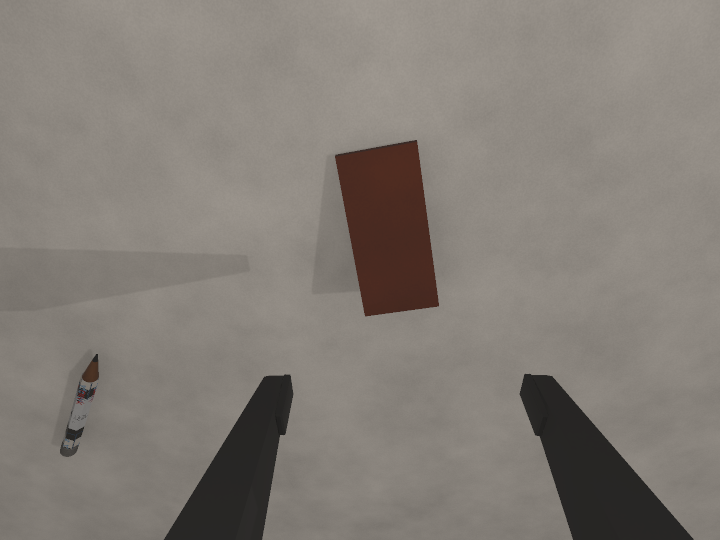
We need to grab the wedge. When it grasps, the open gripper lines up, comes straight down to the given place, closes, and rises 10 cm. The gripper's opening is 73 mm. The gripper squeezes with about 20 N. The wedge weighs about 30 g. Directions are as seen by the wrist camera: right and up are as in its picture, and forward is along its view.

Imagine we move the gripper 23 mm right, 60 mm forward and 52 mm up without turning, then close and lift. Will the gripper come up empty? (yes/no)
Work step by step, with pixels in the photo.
Open fingertips: (361, 236) and (521, 234)
Their height above the table: 9 mm
Way in: a finger hits the wedge at (360, 249).
Answer: yes
